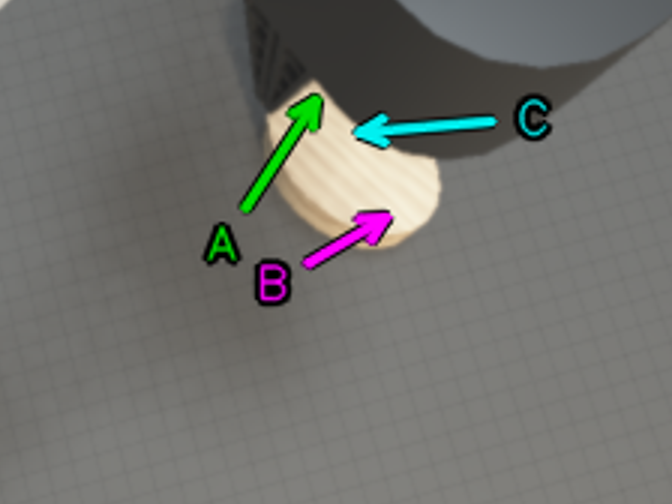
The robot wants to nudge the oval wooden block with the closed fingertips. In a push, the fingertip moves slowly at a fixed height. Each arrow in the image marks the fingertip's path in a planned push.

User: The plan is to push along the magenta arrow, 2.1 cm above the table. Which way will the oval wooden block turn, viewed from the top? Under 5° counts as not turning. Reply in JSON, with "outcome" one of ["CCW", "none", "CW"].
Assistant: {"outcome": "CCW"}
